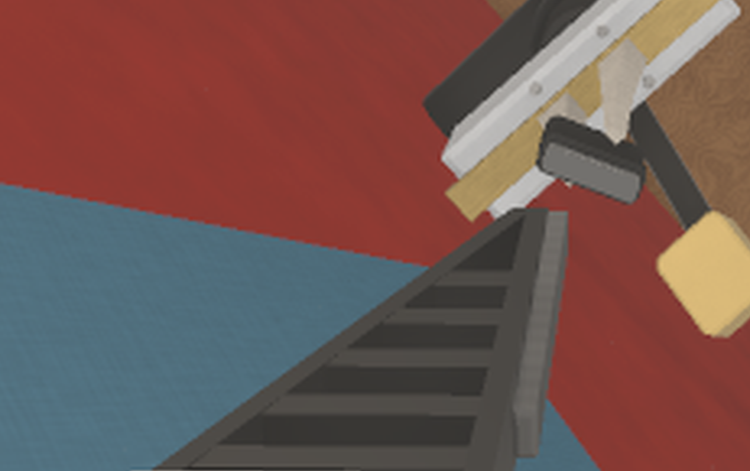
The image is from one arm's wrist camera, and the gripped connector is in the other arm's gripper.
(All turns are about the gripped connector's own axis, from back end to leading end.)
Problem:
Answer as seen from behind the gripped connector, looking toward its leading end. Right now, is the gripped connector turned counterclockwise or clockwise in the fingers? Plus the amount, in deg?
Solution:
27° clockwise
